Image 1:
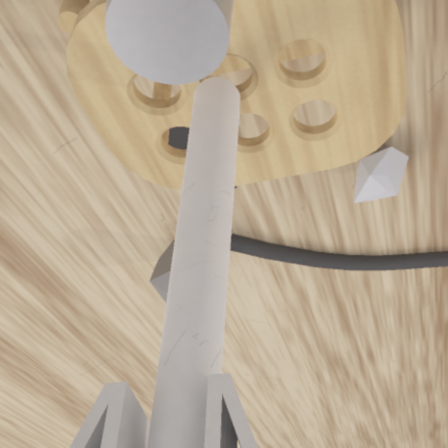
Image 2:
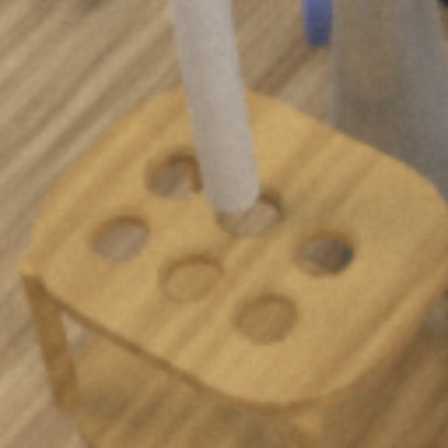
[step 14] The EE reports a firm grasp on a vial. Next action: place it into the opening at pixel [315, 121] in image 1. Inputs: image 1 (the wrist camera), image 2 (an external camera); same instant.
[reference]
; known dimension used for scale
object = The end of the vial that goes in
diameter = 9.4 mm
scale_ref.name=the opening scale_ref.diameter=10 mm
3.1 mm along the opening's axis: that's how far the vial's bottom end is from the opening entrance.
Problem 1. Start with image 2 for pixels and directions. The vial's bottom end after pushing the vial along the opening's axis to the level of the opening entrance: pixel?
[235, 206]

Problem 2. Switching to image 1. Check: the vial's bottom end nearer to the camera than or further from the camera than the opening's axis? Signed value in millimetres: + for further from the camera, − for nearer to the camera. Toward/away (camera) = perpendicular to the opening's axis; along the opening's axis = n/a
-11.2

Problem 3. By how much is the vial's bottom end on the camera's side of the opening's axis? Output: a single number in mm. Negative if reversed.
+11.2

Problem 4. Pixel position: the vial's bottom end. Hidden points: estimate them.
[217, 94]

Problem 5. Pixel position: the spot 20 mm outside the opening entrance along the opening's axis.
[323, 187]

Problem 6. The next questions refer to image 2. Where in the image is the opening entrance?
[268, 314]

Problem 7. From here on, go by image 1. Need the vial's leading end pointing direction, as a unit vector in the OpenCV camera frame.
[-0.01, -0.83, 0.56]

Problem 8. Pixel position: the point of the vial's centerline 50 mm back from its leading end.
[197, 296]

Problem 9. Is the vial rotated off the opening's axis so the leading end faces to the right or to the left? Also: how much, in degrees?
Right, 3 deg

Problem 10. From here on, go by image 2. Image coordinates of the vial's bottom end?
[233, 195]

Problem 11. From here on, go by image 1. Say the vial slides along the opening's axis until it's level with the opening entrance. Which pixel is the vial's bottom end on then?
[217, 84]

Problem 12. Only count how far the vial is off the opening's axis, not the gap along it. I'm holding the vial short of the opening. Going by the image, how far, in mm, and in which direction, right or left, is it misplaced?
20.7 mm, left

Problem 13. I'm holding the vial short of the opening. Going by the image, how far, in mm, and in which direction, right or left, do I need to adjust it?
20.7 mm, right

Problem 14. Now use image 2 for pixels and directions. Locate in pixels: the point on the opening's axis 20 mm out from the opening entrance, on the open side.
[256, 238]

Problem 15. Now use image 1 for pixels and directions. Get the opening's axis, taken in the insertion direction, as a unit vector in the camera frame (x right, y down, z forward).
[-0.07, -0.84, 0.54]

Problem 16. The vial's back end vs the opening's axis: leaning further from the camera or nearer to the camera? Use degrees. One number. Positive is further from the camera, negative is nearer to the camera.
-1

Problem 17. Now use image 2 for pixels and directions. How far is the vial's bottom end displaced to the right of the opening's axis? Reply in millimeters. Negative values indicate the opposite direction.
-2.7

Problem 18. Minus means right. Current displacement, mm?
2.7 mm

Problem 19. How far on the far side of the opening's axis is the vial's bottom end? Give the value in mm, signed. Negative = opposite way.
+23.4

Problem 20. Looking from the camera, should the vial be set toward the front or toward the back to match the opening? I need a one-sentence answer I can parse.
It should be set toward the front.
